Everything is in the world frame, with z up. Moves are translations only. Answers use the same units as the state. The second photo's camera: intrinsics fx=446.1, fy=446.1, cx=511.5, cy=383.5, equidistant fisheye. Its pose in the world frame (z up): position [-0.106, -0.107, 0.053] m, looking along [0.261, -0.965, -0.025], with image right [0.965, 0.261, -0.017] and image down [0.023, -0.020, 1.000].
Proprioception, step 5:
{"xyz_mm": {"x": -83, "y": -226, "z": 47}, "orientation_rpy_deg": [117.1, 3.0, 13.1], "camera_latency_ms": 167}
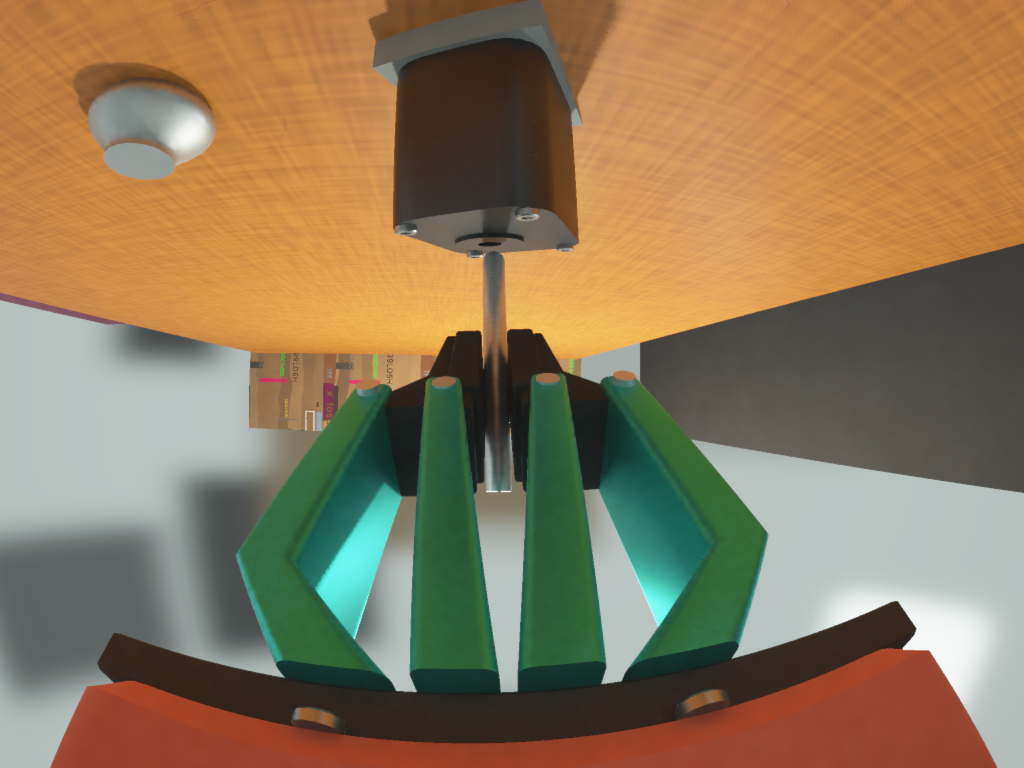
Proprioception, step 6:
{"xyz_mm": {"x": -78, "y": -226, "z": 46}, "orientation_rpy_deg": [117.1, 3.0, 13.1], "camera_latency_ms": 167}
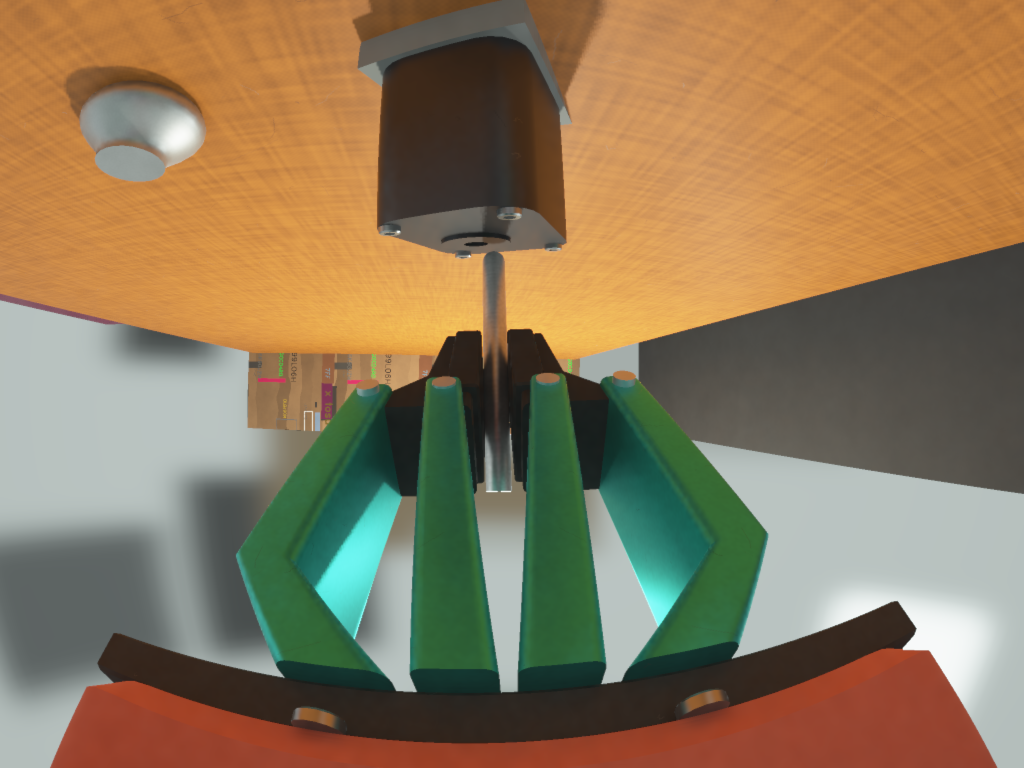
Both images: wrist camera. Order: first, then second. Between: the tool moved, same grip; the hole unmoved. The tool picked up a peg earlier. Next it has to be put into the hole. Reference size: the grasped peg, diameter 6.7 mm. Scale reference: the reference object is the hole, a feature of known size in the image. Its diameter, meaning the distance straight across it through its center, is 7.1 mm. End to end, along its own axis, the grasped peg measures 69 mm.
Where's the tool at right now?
{"x": -78, "y": -226, "z": 46}
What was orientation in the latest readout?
[117.1, 3.0, 13.1]
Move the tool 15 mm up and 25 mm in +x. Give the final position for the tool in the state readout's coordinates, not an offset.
{"x": -53, "y": -226, "z": 61}
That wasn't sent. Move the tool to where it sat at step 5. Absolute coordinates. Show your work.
Now at {"x": -78, "y": -226, "z": 46}
Move by {"x": -5, "y": 0, "z": 1}
x: -78 - 5 = -83
y: -226 + 0 = -226
z: 46 + 1 = 47
So: {"x": -83, "y": -226, "z": 47}
